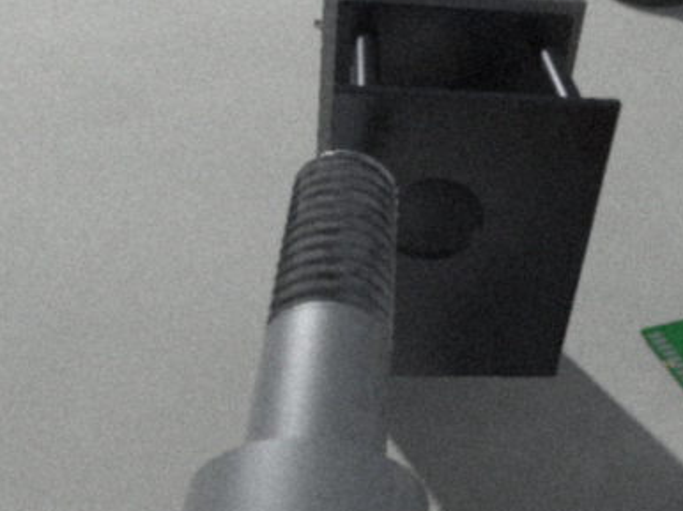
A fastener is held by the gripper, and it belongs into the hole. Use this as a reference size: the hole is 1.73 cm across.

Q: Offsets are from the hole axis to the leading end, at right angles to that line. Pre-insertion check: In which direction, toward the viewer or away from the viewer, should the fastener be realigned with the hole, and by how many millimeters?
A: Away from the viewer, 14 mm
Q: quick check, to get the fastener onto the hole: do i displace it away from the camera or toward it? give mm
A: away from the camera, 14 mm
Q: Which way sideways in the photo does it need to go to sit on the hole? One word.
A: right
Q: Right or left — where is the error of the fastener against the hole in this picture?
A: Left
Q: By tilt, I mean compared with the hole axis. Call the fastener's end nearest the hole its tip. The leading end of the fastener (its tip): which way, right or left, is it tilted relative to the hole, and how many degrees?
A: Right, 4°
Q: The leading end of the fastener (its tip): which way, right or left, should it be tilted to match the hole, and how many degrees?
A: Left, 4°
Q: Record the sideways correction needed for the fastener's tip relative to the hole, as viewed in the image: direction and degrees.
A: Left, 4°
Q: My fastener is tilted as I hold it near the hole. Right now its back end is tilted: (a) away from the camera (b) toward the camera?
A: a
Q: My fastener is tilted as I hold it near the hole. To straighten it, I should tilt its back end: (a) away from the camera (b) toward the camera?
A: b
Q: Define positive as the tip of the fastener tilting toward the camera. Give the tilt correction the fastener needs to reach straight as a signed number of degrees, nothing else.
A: -7
